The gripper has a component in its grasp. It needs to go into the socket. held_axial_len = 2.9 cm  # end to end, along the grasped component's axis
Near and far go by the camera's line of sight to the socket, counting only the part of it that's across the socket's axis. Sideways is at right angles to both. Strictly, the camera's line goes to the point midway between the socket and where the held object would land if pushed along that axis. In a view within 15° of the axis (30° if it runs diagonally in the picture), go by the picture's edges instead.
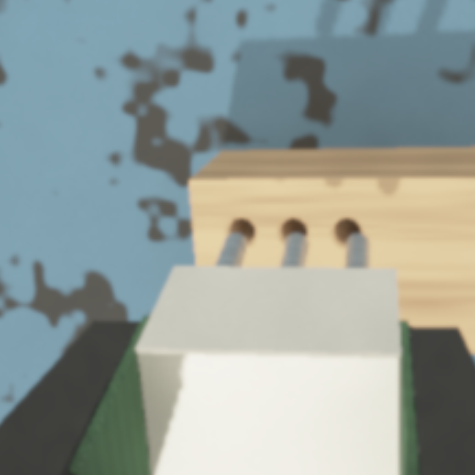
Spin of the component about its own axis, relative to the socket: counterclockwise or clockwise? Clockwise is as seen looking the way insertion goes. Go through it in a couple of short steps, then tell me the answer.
Across its leading end, its midline runs from [229, 270] to [367, 271]
Matched to the socket, that would run from [230, 272] to [367, 269]
So it's rolled about 2° clockwise
Final answer: Clockwise

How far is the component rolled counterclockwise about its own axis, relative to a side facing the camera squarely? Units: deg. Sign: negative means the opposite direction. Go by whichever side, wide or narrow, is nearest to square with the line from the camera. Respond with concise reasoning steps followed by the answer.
Across its leading end, its midline runs from [229, 270] to [367, 271]
Square to the camera, that would run from [230, 258] to [366, 283]
So it's rolled about 11° counterclockwise
Final answer: +11

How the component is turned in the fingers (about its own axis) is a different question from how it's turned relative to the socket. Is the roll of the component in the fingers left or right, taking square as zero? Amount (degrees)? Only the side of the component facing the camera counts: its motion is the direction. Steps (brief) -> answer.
Across its leading end, its midline runs from [229, 270] to [367, 271]
Square in the fingers, that would run from [229, 270] to [367, 271]
So it's rolled about 0°
Final answer: 0°

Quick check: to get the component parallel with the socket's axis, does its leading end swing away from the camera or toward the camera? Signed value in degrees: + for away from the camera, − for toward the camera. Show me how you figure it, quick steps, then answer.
If it were straight, the component would be seen about 26° from end-on
It's seen about 31° from end-on
Its back end leans 31 - 26 = 5° away from the camera, so its leading end points toward the camera
Final answer: +5

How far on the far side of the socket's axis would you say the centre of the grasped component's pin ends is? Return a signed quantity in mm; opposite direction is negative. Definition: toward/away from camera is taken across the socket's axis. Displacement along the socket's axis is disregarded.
-4.5

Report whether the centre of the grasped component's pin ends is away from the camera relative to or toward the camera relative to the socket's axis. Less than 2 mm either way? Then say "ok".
Toward

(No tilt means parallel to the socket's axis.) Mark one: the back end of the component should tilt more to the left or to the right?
left
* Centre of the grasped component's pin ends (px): [298, 271]
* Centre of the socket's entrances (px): [295, 257]
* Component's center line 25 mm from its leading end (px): [275, 401]
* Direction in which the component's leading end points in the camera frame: [0.08, -0.30, 0.95]
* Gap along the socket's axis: 12.8 mm
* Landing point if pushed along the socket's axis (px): [314, 236]
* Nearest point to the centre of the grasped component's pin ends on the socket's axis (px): [276, 295]
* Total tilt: 9°
